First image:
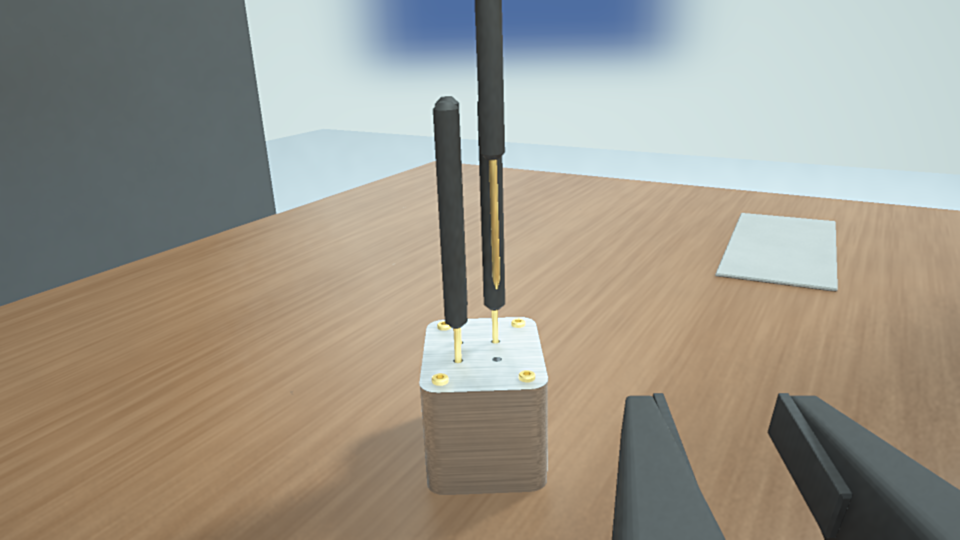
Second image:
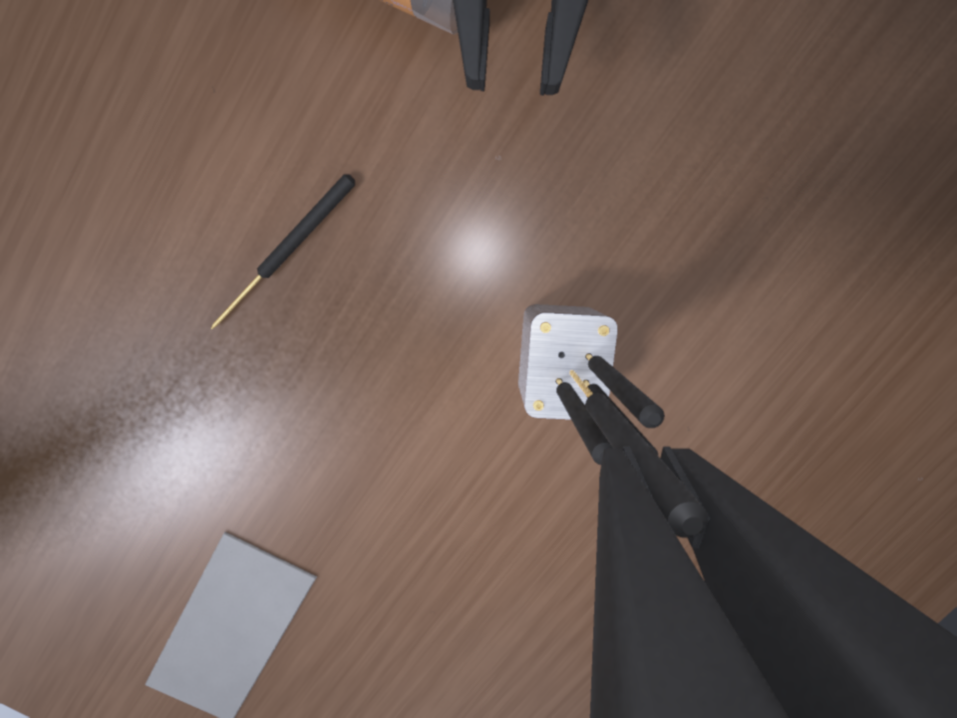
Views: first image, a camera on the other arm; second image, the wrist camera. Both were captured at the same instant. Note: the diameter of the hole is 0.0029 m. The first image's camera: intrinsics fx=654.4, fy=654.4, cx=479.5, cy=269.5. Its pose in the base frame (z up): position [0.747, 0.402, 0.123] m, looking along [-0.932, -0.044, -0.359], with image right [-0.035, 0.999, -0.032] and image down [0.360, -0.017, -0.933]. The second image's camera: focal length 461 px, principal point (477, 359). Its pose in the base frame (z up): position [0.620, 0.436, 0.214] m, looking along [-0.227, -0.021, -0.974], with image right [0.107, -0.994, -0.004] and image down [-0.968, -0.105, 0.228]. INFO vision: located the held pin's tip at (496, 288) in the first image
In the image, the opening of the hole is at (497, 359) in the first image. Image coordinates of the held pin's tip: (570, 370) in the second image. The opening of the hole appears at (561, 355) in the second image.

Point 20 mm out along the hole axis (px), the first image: (495, 294)
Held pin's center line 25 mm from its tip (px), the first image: (493, 199)
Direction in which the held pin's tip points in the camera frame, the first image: [0.04, 0.93, 0.36]
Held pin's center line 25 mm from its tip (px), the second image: (586, 391)
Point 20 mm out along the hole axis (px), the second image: (571, 367)
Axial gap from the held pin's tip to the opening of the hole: 21.1 mm
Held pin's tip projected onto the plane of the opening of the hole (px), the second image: (560, 357)
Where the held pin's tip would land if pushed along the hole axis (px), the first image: (498, 357)
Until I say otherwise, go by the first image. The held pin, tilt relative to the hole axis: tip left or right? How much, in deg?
0.2° right
